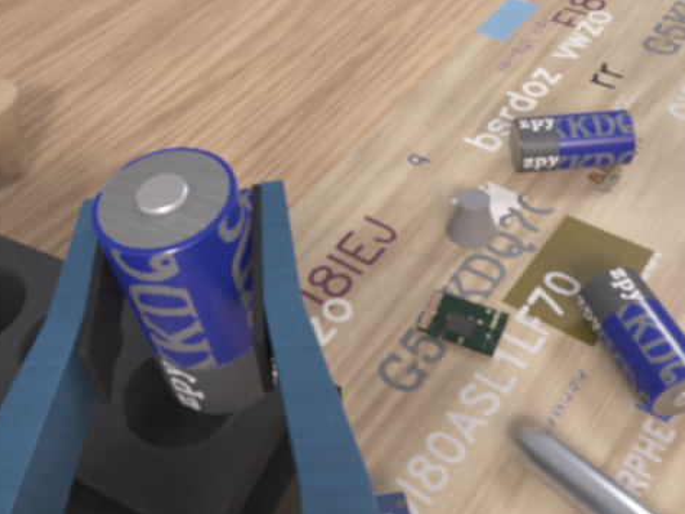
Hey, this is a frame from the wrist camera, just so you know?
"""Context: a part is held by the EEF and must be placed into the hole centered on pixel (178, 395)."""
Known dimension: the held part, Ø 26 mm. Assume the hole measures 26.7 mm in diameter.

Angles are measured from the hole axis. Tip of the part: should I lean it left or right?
Left.
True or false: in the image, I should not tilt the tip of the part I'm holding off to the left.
False
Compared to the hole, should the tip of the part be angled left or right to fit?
Left.
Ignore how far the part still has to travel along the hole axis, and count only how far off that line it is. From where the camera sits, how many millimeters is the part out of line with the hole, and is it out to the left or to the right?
12 mm, to the right
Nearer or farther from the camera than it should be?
nearer
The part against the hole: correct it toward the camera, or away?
away
